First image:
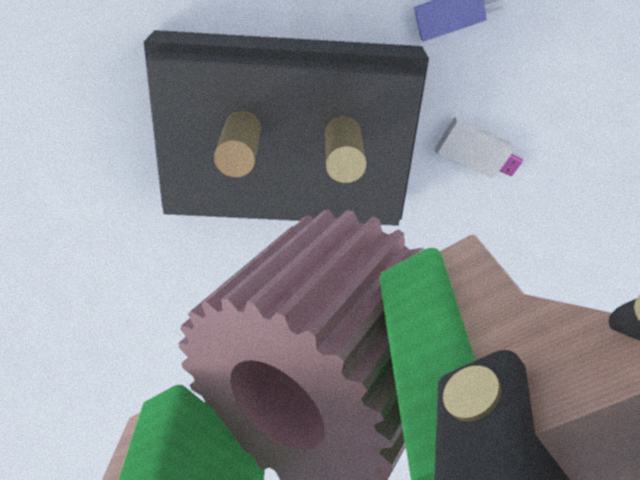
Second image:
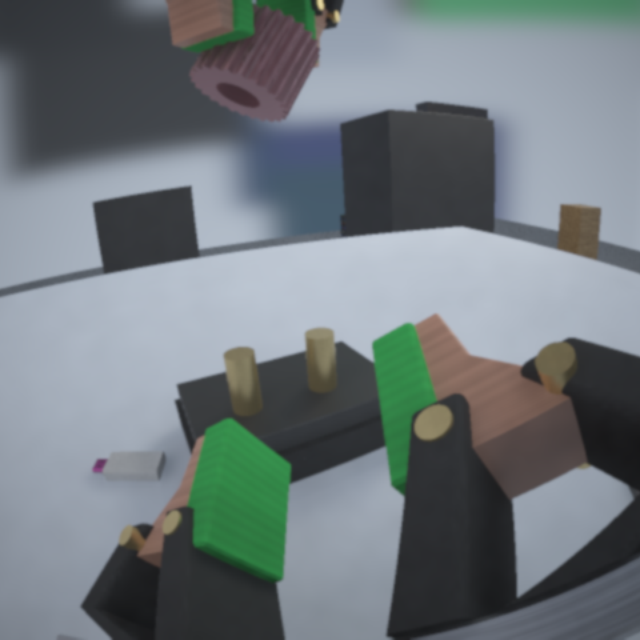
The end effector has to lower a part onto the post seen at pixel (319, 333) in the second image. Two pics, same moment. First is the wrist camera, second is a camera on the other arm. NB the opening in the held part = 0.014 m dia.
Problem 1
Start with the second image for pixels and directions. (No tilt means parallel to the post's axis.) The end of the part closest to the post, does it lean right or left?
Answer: It leans left.
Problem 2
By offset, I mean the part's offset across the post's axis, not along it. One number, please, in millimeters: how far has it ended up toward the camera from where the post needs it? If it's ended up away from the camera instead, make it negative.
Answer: +29.1 mm
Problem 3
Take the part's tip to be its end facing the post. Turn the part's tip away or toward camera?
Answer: away
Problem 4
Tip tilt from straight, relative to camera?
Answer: 14.3° toward the camera.
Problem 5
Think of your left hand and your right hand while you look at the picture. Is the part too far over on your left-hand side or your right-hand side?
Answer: It's too far over on the left-hand side.
